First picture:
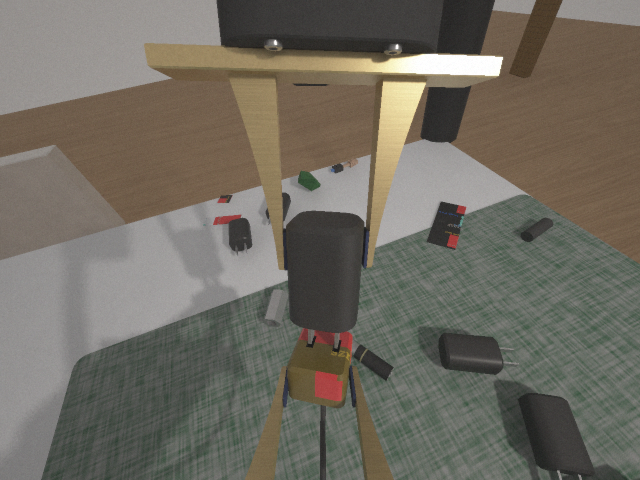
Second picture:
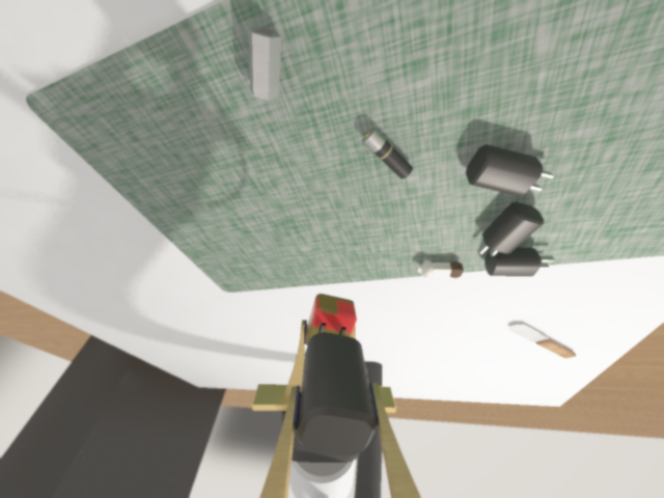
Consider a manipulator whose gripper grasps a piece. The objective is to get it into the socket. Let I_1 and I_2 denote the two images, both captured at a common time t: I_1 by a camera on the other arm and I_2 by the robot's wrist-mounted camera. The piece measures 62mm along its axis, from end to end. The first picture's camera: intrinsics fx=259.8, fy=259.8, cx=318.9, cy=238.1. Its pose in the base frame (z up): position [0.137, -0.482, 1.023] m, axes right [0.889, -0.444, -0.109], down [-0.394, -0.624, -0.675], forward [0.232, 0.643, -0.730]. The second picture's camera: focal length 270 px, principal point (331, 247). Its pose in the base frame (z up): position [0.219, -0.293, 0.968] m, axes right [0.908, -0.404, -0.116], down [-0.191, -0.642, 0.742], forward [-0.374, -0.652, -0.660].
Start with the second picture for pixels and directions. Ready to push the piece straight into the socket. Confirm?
Yes. It's lined up and straight, so slide it straight in.
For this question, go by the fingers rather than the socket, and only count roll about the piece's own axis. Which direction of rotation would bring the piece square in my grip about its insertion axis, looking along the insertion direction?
Counterclockwise
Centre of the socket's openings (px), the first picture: (323, 343)
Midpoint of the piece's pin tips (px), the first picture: (323, 341)
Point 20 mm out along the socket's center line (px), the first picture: (324, 309)
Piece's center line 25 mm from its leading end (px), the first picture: (324, 298)
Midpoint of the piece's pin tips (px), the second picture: (332, 331)
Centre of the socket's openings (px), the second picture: (332, 329)
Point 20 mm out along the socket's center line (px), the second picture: (333, 354)
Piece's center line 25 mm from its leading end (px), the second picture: (333, 363)
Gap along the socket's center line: 1.1 mm
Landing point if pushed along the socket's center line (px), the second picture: (332, 330)
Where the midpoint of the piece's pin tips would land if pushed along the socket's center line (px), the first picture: (323, 343)
